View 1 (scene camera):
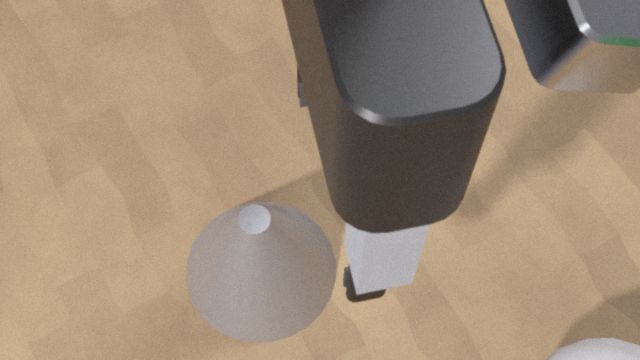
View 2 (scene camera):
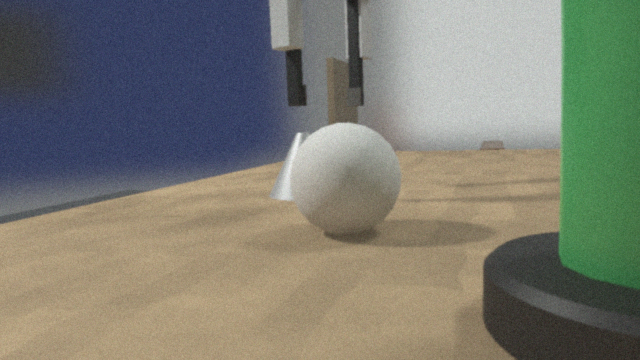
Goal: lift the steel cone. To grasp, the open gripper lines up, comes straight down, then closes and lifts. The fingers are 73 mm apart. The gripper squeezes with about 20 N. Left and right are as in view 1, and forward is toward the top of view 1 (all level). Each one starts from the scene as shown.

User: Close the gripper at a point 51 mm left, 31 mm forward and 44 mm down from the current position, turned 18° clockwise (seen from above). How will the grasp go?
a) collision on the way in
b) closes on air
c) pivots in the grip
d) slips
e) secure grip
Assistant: a

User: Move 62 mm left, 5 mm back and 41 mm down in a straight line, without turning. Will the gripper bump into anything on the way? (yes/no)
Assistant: no

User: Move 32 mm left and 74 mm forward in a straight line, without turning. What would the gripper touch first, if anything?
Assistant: Nothing

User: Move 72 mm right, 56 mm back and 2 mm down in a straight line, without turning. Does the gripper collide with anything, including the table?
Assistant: No
